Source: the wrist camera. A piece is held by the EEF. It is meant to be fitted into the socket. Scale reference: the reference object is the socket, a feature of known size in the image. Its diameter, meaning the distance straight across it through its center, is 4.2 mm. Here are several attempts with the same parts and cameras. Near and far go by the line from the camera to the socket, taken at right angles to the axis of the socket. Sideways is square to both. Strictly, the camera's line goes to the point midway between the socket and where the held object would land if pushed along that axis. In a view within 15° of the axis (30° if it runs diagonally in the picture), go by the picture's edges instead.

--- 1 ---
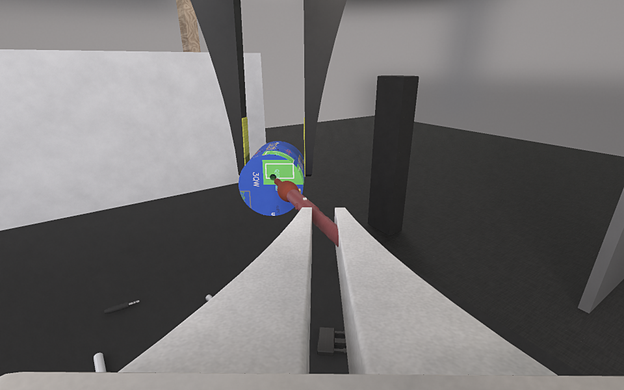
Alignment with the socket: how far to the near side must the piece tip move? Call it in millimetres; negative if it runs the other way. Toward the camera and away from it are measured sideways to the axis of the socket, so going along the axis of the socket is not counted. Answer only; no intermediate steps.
-2
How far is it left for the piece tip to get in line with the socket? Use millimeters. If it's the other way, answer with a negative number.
3
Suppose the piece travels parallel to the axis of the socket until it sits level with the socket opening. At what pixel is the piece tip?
(279,175)

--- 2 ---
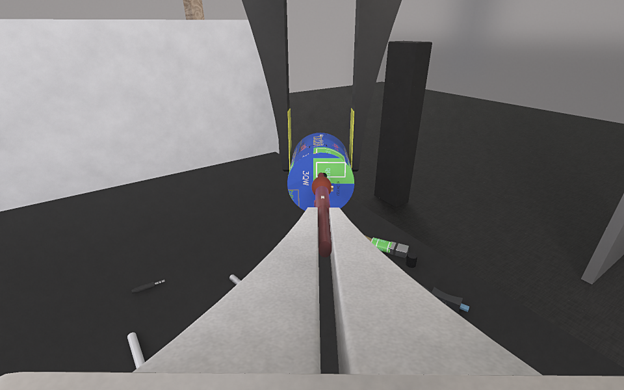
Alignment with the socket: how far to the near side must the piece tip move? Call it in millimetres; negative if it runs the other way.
-1
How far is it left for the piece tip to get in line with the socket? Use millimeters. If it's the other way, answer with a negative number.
-2
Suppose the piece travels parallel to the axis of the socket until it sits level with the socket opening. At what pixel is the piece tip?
(321,175)

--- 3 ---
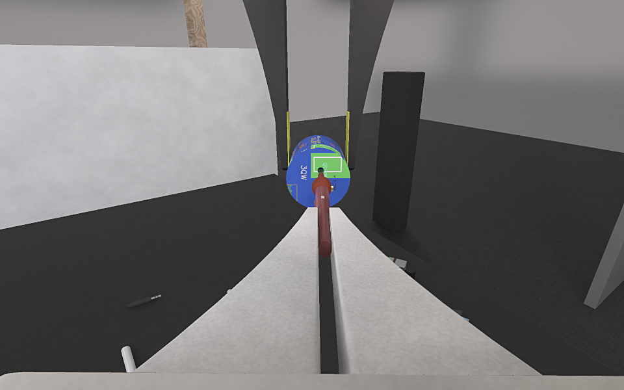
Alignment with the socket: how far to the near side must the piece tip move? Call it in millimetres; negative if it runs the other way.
0
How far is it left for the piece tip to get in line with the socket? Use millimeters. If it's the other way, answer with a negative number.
0
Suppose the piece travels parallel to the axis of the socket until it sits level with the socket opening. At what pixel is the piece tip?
(320,170)

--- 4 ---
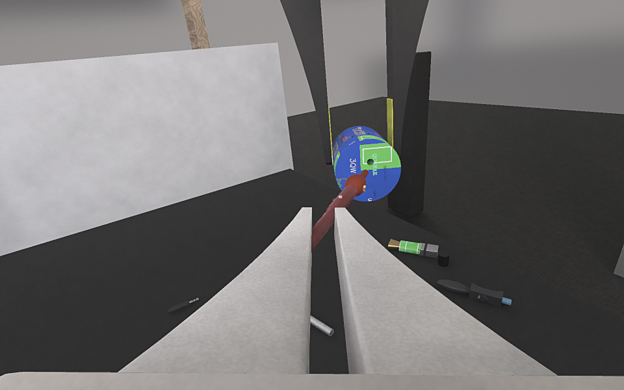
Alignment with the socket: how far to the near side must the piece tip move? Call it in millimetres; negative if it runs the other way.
0
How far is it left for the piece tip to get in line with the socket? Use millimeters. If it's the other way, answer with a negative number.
-5
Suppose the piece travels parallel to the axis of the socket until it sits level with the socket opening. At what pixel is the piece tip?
(362,166)

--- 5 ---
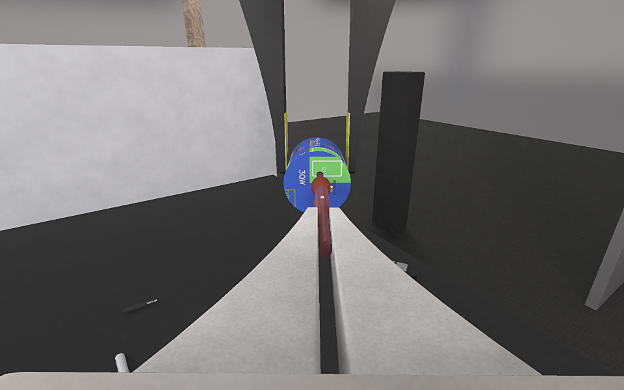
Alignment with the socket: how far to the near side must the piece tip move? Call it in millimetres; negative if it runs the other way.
0
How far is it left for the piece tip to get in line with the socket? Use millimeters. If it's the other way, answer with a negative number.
0
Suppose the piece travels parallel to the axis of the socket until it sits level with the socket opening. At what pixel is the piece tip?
(320,175)

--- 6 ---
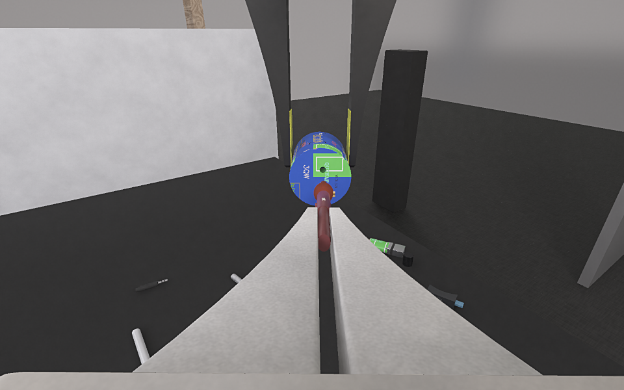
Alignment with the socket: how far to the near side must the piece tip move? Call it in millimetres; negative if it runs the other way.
3
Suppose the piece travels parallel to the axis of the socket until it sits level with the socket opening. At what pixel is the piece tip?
(322,173)

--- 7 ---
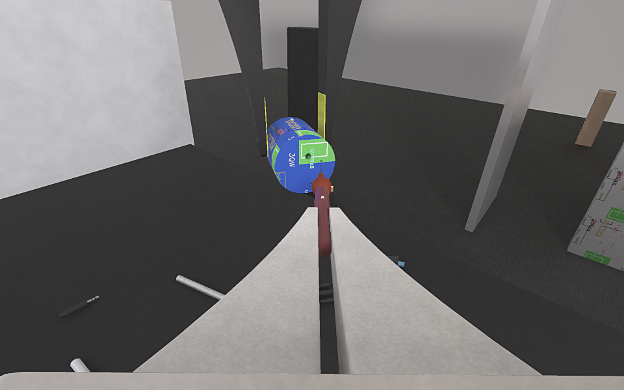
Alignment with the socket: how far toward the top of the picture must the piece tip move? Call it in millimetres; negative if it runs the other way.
5
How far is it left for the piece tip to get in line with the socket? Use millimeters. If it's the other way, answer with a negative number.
2
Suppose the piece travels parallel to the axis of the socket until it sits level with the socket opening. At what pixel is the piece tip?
(311,163)

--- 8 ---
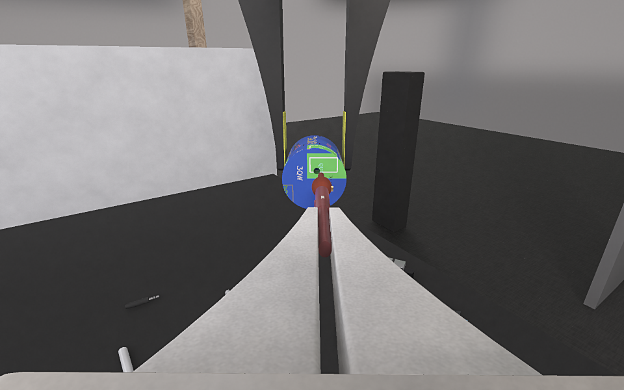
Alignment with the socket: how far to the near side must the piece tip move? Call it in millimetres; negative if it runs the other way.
0
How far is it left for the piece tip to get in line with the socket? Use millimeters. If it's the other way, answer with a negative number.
2
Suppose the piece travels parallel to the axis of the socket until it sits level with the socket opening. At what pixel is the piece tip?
(320,171)
